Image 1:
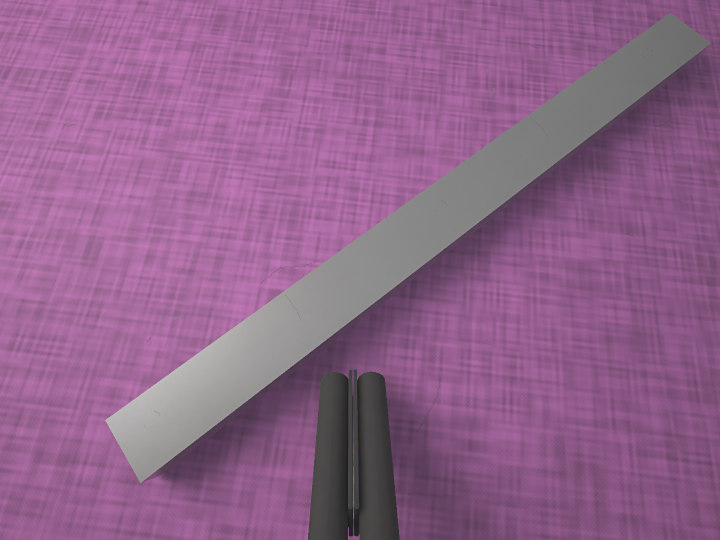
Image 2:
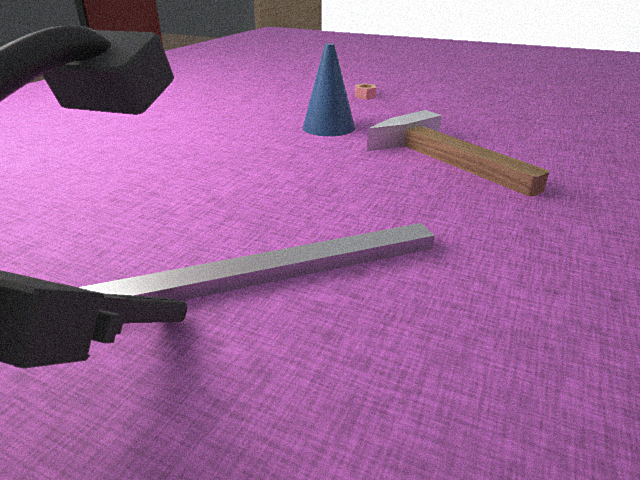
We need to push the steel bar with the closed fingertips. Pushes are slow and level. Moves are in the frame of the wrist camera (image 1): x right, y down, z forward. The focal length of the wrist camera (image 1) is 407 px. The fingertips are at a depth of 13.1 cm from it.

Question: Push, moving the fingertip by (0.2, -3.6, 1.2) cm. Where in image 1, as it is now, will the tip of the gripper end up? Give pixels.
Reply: (358, 273)

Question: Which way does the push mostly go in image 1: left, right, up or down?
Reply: up

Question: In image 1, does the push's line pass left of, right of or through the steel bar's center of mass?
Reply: Left of it

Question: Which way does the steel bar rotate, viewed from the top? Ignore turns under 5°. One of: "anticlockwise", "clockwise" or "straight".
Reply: clockwise

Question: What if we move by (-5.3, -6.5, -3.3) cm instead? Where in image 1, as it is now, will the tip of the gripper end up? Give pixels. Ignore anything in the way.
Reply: (133, 153)

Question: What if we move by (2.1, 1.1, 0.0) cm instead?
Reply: (418, 418)

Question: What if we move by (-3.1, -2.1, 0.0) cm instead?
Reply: (257, 318)
